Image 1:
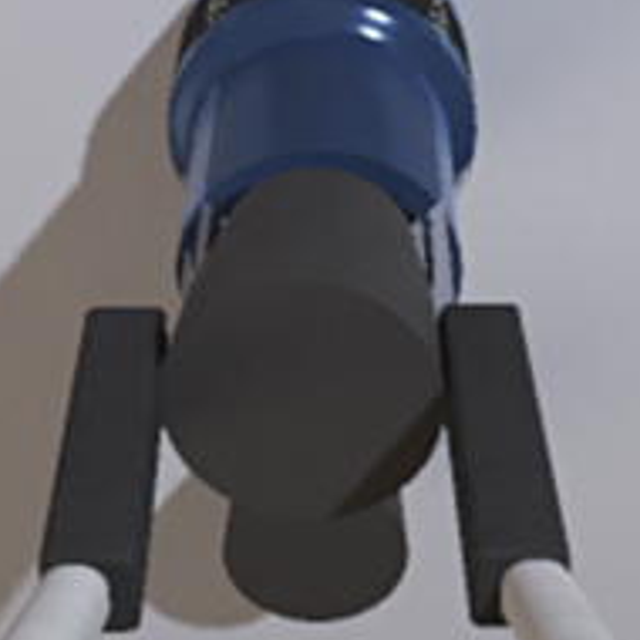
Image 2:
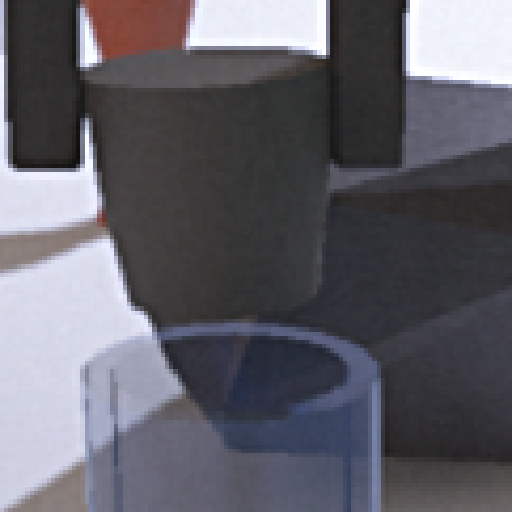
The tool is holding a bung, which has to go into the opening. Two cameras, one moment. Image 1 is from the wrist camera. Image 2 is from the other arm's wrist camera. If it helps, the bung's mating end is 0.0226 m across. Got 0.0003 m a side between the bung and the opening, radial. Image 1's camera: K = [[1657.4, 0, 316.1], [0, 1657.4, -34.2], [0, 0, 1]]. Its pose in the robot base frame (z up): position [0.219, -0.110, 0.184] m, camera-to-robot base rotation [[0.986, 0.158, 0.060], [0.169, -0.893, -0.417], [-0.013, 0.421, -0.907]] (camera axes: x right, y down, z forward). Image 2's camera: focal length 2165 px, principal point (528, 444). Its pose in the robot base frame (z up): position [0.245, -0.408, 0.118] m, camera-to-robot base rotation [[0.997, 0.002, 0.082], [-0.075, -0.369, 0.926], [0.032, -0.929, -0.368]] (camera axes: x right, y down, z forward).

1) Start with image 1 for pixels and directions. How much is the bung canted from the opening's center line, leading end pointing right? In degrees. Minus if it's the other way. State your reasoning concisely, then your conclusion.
Leading end at (318, 254)
20 mm back along its center line: (303, 381)
If it were straight, that would be at (316, 391)
The difference has a component of 12.9 px left
At about 11.81 px/mm, that's 12.9 / 11.81 = 1.1 mm
Its rear end leans asin(1.1 / 20) = 3° that way, so its leading end points right
Final answer: 3
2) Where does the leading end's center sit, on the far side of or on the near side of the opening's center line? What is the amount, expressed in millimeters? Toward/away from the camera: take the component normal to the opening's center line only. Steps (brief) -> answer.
Image 1: leading end at (318, 254), opening at (319, 273)
Image 2: leading end at (223, 294), opening at (231, 370)
Let g be the gap along the axis, d the offset away from image 1's camera, and s the offset to the right in image 1
s ≈ -0.1 mm
In image 1 it looks -1.8 mm out along the axis: 0.58 g + 0.81 d = -1.8
In image 2 it looks 7.6 mm out along the axis: 0.94 g - 0.34 d + 0.03 s = 7.6
Solving: g = 5.8 mm, d = -6.4 mm
Final answer: near side, 6.4 mm
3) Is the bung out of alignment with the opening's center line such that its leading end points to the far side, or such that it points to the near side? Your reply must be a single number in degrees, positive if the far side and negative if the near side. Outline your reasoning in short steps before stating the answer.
If it were straight, the bung would be seen about 35° from end-on
It's seen about 32° from end-on
Its rear end leans 35 - 32 = 3° to the near side, so its leading end points to the far side
Final answer: 3
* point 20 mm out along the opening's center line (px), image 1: (316, 405)
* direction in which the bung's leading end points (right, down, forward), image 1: [0.07, -0.38, 0.92]
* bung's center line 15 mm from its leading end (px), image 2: (211, 147)
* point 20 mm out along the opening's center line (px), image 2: (227, 172)
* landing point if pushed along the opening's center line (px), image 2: (224, 349)
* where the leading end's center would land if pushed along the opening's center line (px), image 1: (319, 220)
